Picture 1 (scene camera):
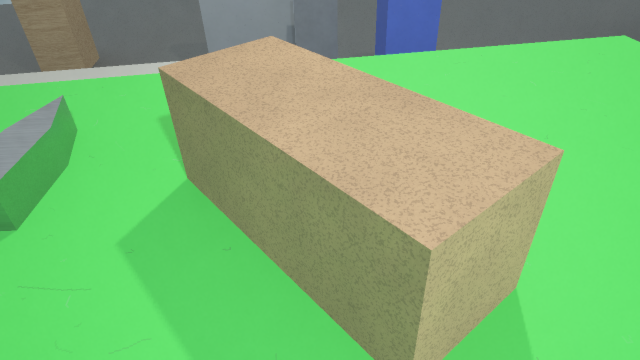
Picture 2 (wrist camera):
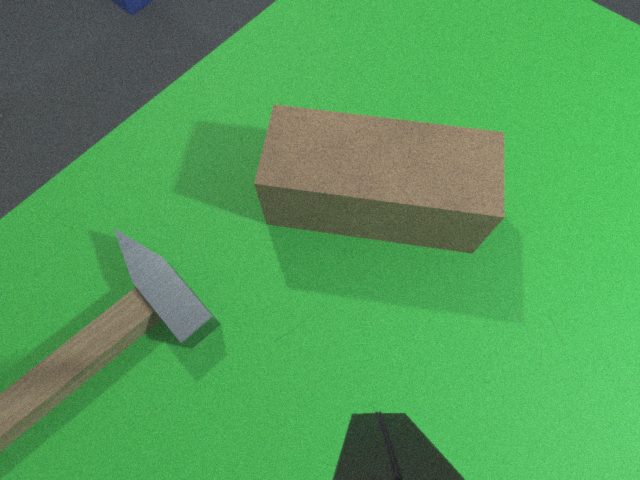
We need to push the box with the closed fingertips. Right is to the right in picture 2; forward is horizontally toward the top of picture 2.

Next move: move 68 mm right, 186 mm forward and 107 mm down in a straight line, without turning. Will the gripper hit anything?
Yes.
